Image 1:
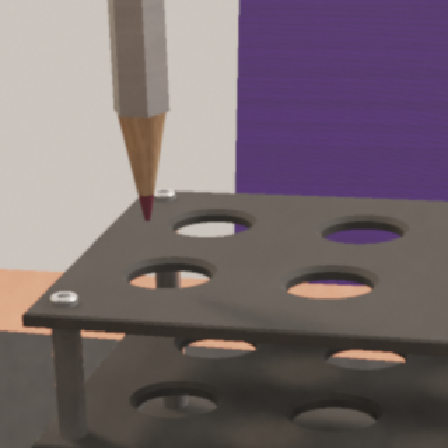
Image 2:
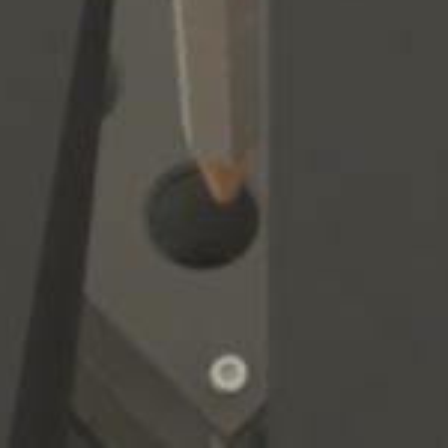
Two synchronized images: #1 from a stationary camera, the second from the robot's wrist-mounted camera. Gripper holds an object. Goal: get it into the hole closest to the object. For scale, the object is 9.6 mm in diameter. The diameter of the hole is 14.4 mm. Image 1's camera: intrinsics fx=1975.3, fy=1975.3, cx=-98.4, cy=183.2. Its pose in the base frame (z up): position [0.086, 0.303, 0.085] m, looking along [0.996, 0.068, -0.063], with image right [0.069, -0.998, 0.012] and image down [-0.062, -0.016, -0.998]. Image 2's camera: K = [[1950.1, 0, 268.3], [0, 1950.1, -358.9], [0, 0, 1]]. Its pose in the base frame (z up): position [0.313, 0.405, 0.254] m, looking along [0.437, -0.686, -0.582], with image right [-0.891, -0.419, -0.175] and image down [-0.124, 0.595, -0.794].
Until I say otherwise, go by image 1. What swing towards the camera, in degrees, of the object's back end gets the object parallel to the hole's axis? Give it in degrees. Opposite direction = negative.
1

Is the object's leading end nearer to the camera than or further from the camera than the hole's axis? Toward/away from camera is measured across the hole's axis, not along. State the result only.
nearer

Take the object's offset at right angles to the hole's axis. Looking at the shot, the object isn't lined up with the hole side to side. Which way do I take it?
Right

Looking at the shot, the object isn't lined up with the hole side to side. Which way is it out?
Left
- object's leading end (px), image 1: (147, 220)
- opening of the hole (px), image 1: (169, 272)
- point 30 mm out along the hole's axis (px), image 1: (160, 101)
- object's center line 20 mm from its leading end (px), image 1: (141, 103)
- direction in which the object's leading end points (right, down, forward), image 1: [0.09, 0.96, 0.28]
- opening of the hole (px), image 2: (204, 214)
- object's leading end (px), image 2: (226, 210)
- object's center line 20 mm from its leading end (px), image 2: (221, 126)
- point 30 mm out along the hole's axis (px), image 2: (198, 93)
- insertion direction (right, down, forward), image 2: [0.00, 0.69, 0.72]
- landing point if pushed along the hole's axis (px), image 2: (227, 251)
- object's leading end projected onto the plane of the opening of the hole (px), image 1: (151, 283)
